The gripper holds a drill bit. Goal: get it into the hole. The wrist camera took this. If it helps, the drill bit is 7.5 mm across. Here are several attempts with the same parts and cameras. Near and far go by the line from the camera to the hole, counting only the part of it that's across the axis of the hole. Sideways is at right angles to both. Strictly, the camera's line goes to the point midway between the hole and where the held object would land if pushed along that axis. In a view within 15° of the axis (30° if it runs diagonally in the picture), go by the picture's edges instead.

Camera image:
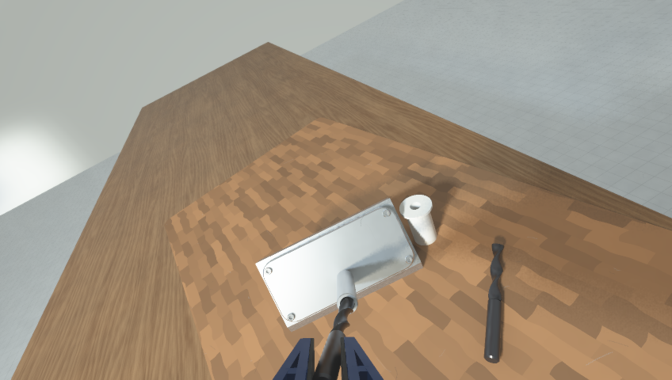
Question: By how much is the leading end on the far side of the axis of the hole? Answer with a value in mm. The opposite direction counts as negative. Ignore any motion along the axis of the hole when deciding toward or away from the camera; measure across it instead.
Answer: -0.1
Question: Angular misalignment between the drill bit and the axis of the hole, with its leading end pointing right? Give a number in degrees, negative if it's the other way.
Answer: +7
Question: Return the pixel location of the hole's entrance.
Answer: (347, 304)

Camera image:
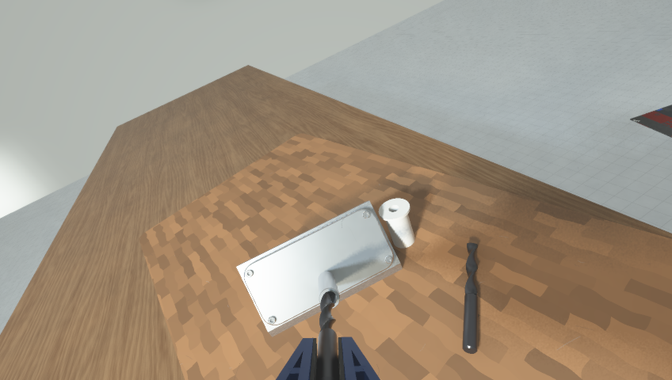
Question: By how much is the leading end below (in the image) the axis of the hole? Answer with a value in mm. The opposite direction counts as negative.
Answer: -0.6
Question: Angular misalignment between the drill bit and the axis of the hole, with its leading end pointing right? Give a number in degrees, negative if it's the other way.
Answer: +2
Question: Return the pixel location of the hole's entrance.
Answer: (329, 298)

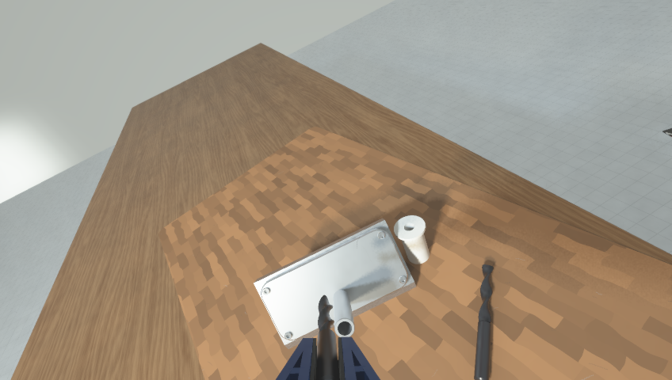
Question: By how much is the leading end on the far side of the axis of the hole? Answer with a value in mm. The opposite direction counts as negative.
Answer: -18.5
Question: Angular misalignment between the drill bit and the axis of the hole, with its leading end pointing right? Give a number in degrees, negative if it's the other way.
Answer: -1
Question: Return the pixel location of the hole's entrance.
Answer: (344, 328)

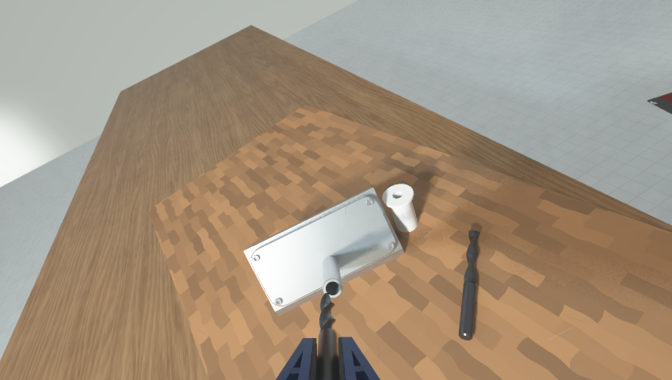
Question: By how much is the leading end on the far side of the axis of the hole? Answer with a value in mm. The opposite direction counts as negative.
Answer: +1.5
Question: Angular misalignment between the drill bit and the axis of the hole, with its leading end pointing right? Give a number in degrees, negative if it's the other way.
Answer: +1
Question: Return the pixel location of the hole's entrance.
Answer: (332, 288)

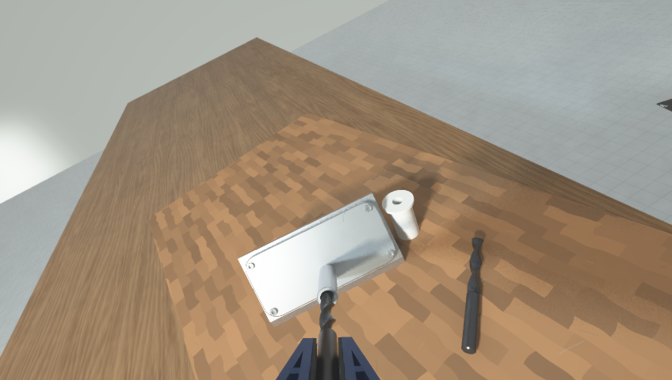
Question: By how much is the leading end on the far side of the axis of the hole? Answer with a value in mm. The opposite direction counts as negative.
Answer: 0.0
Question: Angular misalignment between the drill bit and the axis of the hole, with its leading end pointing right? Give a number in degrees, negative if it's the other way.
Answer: 0
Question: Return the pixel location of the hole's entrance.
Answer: (327, 297)

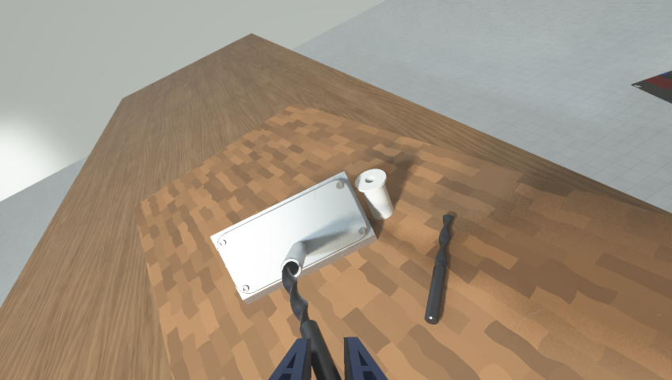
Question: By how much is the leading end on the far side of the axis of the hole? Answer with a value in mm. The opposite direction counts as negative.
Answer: -0.5
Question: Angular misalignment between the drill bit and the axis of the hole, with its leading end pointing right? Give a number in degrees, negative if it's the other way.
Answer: -24
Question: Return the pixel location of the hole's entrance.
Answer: (291, 268)

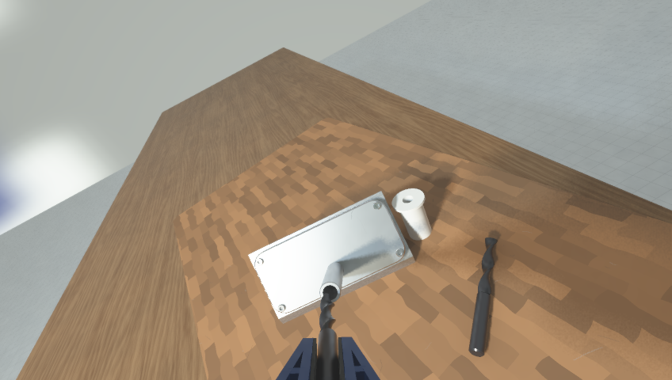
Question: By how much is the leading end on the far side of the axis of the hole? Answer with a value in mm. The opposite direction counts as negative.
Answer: +3.3
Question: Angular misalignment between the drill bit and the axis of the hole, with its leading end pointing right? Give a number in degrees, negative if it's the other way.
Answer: -5
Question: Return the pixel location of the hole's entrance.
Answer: (330, 292)

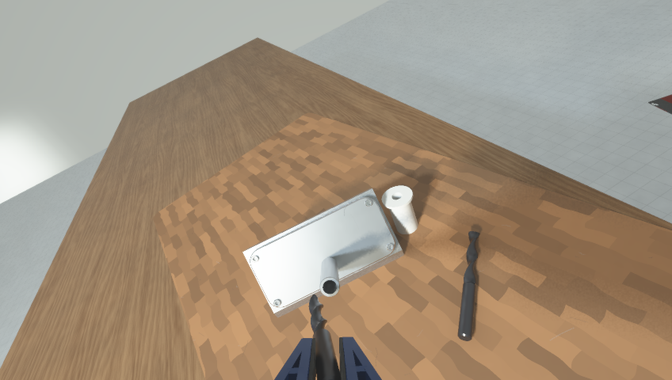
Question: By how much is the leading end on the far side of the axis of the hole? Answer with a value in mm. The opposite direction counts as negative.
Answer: +4.0
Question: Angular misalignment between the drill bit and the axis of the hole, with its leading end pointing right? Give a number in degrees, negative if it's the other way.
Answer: -6
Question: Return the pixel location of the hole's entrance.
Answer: (329, 287)
